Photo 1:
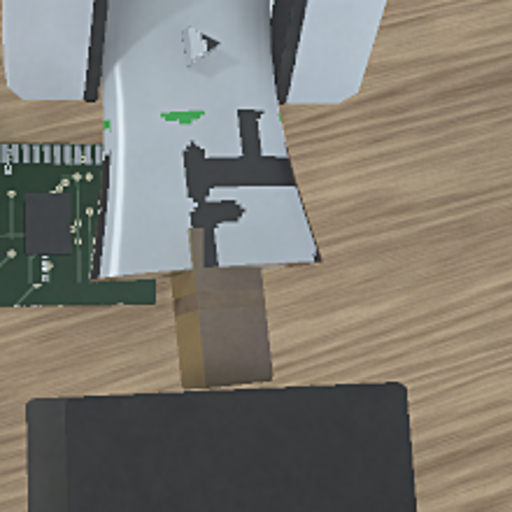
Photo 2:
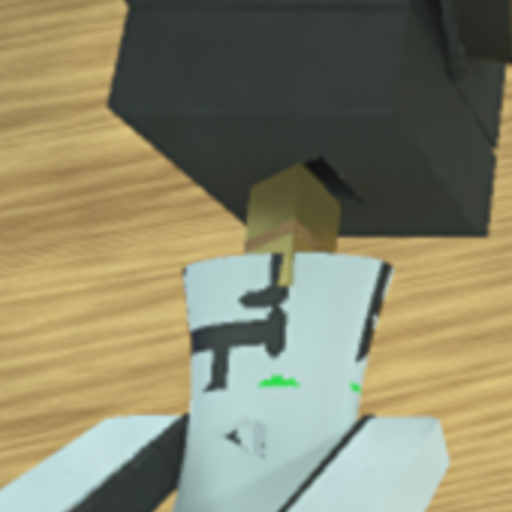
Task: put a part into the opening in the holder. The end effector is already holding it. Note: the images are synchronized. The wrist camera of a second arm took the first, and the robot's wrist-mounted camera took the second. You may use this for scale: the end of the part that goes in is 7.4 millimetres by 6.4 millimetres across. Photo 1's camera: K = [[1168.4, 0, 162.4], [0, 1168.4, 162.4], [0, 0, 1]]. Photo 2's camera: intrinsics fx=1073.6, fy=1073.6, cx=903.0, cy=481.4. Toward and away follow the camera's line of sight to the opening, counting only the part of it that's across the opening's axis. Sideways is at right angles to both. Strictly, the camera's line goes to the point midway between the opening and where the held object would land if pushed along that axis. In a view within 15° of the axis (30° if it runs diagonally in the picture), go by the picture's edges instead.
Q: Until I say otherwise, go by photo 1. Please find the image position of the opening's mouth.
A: (198, 390)
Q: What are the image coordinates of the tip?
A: (220, 386)
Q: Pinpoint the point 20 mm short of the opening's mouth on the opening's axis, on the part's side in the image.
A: (185, 133)
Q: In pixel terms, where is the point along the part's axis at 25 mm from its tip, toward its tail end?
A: (187, 68)
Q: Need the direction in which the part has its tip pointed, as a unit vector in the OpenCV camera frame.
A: [0.10, 0.98, -0.18]
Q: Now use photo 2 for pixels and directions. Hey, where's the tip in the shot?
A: (298, 183)
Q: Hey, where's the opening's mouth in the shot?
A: (317, 182)
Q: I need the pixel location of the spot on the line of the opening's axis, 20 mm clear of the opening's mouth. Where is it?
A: (286, 385)
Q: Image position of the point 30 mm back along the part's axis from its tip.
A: (266, 496)
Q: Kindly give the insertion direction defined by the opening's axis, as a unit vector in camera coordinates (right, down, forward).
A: [0.00, -0.97, 0.26]
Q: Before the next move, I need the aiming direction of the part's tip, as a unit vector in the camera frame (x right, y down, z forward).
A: [-0.05, -0.96, 0.26]
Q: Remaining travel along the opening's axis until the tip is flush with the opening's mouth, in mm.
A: 0 mm
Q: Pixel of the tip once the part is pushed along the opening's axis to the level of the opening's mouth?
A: (298, 181)
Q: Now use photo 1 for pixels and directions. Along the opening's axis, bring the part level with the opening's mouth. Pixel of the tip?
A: (220, 389)
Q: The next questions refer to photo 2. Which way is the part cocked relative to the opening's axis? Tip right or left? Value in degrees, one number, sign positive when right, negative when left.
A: -2.5
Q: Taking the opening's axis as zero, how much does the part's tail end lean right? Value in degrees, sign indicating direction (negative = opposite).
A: 2.5
